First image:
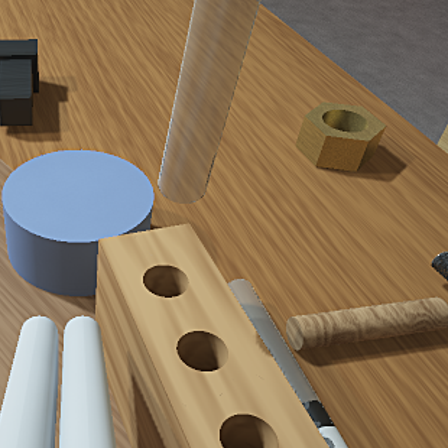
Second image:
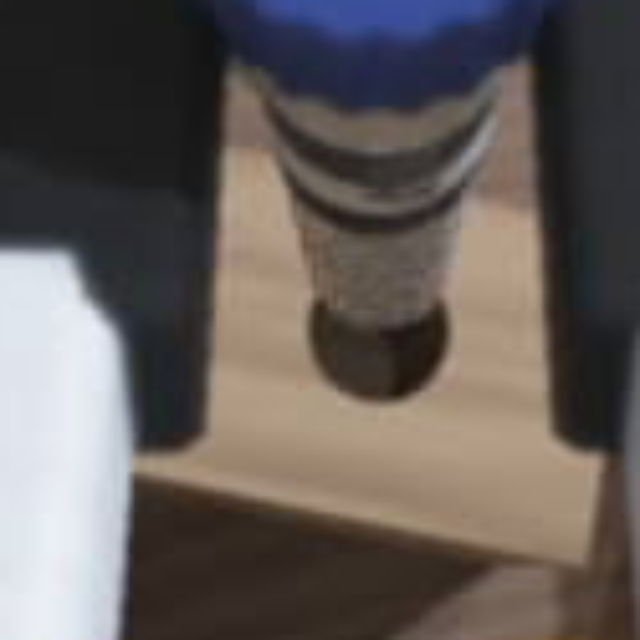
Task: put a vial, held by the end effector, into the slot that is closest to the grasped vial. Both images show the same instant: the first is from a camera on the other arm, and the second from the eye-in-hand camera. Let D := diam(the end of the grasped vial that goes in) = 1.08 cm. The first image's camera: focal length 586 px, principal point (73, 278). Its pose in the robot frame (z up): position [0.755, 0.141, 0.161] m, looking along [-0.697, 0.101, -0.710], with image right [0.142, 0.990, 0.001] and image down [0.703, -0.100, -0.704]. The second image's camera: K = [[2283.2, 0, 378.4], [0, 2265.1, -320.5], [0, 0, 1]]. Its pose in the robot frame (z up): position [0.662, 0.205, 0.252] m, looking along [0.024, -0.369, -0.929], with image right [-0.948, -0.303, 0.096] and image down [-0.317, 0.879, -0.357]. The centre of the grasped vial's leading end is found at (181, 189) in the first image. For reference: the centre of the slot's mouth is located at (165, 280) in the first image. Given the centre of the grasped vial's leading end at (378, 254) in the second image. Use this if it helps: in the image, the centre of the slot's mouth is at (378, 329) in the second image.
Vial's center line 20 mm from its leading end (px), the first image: (199, 112)
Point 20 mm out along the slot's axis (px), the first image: (175, 223)
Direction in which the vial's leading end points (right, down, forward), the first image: [-0.04, 0.64, 0.77]
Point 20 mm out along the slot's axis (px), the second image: (403, 306)
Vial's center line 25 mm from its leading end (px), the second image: (378, 205)
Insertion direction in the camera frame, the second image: [-0.10, 0.36, 0.93]
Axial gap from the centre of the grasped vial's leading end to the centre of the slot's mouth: 33 mm
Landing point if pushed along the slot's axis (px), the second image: (342, 300)
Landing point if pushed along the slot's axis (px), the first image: (164, 291)
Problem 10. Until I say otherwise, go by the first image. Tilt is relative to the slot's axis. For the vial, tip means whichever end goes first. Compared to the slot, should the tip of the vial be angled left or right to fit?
Right.
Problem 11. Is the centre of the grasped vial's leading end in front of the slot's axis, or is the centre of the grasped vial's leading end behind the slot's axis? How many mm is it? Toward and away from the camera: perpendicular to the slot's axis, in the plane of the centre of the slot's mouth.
4 mm in front
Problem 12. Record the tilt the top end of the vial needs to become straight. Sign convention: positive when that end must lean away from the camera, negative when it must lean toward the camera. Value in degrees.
4°
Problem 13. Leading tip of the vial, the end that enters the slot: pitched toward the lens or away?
Away
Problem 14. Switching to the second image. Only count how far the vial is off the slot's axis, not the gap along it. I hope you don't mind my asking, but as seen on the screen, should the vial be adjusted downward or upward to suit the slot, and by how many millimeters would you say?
Downward, 2 mm
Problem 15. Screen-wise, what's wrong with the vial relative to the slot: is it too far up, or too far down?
It's too far up on the screen.
